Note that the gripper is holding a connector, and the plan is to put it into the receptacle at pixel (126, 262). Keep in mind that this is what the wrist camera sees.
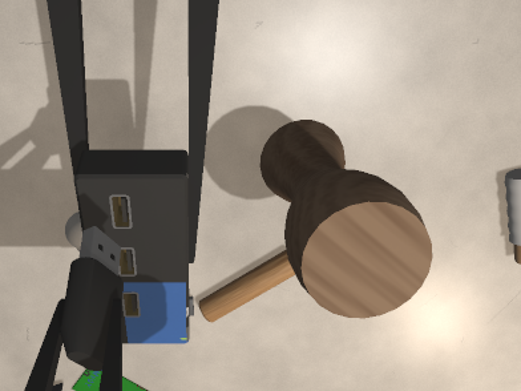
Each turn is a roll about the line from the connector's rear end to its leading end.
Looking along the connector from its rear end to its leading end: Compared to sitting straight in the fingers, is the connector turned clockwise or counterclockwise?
counterclockwise
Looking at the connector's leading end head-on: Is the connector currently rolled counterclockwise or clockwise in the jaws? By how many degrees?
clockwise, 32°
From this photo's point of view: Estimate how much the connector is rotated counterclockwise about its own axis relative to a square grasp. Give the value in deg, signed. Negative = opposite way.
32
